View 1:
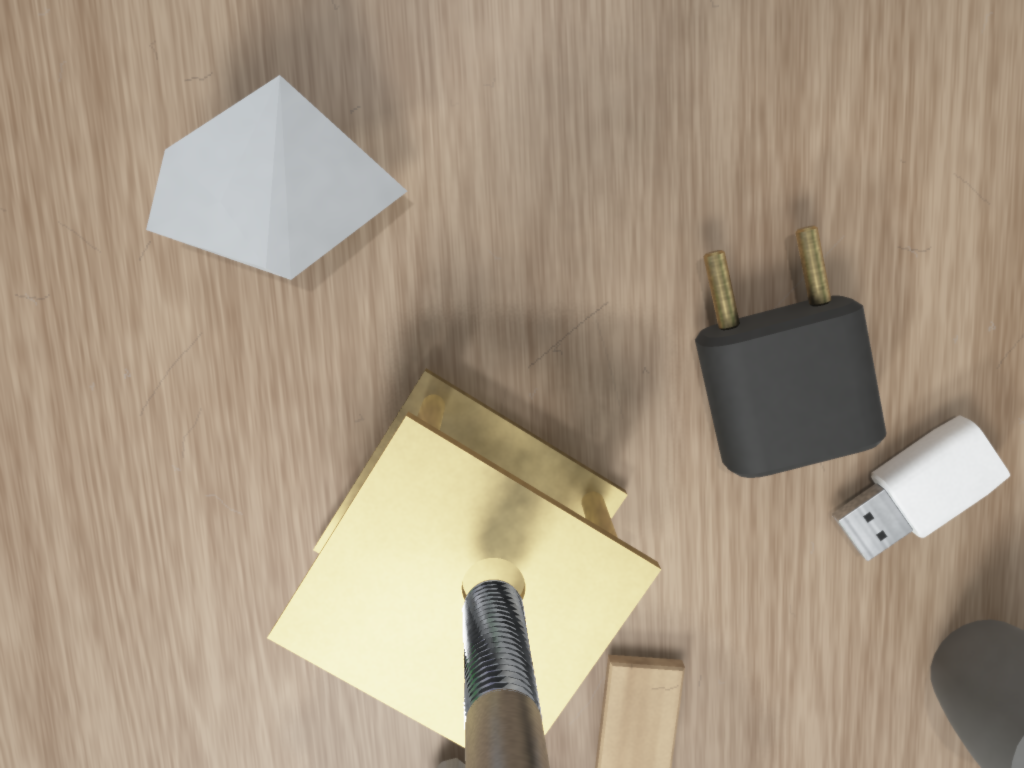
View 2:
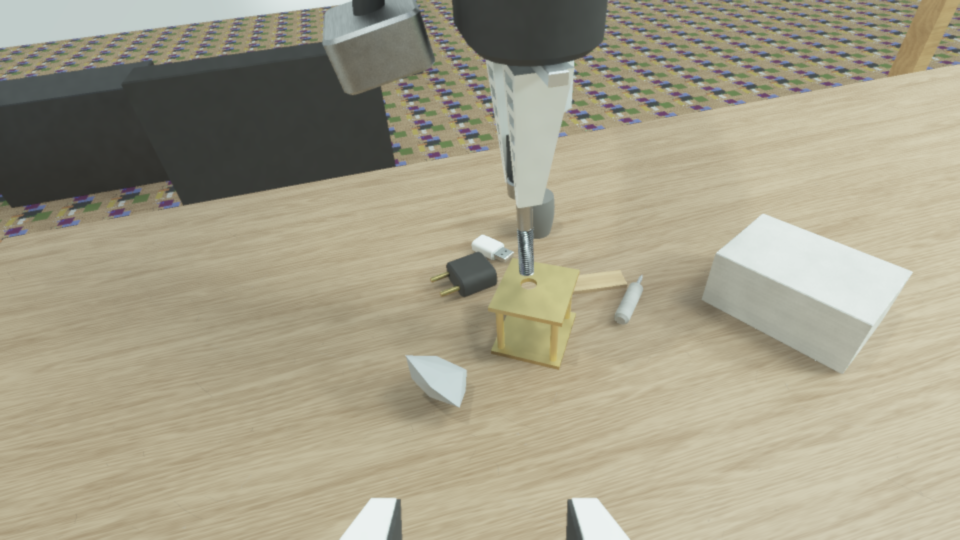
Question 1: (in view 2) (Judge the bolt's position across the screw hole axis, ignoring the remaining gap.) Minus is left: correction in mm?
1.4 mm
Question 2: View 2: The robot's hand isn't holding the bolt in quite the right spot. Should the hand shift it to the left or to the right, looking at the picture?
It should shift it to the right.
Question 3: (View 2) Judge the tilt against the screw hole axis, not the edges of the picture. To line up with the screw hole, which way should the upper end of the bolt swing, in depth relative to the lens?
Toward the lens
